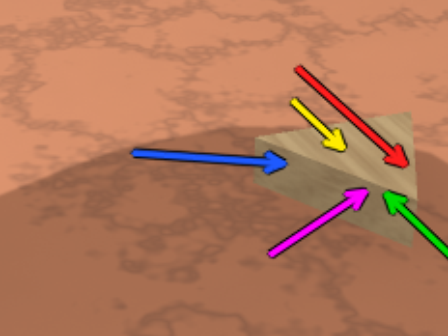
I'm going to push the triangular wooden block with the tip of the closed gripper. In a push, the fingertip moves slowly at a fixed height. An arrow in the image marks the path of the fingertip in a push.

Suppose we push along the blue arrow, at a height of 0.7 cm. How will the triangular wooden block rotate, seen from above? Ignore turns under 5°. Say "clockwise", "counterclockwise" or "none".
none

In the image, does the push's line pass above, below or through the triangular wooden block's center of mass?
Through it

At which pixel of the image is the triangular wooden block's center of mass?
(358, 170)

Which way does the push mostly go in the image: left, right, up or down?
right

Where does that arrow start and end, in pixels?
From (134, 153) to (282, 163)
